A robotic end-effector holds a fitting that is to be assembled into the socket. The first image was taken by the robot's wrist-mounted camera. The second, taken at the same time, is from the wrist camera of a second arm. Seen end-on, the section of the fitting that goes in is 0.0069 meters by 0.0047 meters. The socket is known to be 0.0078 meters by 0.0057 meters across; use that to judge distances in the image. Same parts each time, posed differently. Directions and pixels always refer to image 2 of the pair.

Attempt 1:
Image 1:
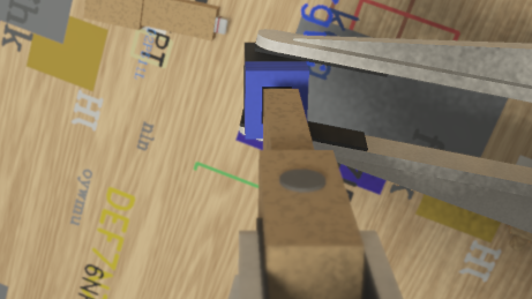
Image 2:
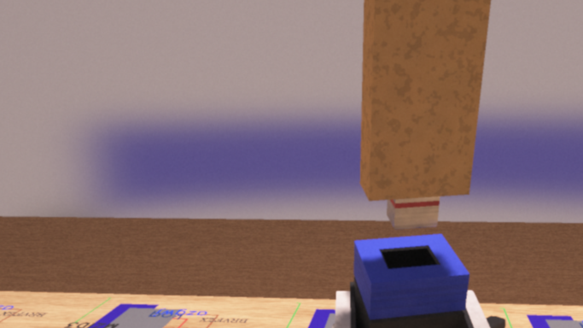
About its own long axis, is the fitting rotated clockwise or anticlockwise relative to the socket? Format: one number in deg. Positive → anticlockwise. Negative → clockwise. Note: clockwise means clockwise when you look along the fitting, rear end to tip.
0

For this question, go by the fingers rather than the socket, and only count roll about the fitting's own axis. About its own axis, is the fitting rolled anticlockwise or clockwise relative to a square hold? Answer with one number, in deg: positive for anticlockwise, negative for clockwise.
0

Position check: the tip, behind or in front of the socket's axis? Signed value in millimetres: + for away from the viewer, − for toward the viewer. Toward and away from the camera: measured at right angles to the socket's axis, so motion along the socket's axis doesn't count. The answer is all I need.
0.0

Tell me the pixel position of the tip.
(411, 221)

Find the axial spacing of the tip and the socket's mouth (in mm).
6.3

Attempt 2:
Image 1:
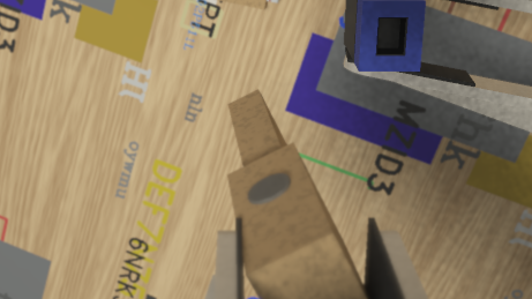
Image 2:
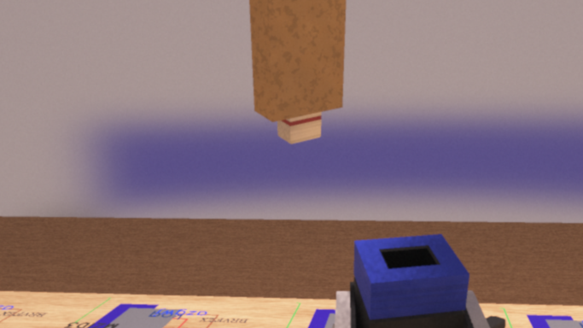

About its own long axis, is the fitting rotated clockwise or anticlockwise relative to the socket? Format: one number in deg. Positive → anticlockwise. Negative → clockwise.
26

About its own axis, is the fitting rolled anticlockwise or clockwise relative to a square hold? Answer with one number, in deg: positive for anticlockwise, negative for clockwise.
26

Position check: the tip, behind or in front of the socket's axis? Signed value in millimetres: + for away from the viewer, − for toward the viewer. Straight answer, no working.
25.8

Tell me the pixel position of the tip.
(299, 136)

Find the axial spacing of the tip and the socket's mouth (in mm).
11.5
